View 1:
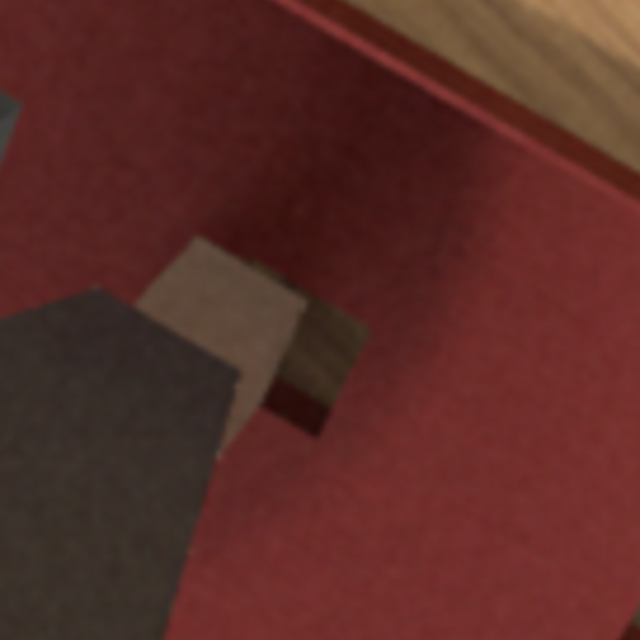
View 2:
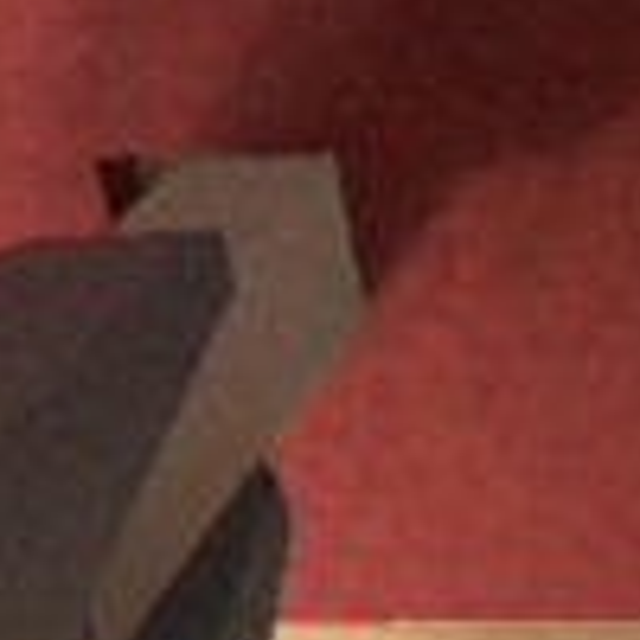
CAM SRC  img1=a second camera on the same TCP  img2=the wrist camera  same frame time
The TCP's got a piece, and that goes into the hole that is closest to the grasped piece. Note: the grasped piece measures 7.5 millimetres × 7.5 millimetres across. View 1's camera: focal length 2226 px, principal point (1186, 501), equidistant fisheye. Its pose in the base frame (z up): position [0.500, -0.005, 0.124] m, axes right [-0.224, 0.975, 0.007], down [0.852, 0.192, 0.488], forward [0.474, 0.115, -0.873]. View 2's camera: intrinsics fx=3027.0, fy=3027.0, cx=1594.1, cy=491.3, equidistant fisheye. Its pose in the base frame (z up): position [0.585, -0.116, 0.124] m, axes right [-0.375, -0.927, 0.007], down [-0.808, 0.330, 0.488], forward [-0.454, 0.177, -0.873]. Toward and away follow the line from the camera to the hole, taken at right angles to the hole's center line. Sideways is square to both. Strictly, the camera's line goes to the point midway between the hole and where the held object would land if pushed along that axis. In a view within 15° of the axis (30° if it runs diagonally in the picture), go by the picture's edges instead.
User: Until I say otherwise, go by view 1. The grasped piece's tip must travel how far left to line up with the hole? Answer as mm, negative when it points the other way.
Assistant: -3
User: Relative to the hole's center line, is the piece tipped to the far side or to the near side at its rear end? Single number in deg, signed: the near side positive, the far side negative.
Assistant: 0
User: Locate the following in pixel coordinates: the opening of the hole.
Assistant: (282, 349)
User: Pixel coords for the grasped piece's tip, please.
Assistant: (229, 320)
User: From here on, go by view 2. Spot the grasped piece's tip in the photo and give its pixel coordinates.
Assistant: (270, 240)
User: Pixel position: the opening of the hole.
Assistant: (198, 242)
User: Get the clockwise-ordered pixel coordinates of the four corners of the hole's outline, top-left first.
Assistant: (93, 157), (266, 146), (305, 328), (135, 335)
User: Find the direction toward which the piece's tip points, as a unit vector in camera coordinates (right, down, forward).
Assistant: [-0.01, -0.49, 0.87]
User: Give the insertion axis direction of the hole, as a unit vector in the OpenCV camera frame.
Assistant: [-0.01, -0.49, 0.87]
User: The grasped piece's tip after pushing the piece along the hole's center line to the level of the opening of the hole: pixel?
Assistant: (271, 239)
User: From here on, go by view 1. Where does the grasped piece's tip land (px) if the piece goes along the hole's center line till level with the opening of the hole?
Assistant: (230, 319)
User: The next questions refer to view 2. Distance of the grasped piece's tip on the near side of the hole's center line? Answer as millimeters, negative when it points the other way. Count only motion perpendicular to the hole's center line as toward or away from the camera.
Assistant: 3
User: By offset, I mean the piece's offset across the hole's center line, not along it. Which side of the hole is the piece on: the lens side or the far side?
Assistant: the lens side
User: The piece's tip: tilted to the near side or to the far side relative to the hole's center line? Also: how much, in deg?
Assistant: 0 degrees
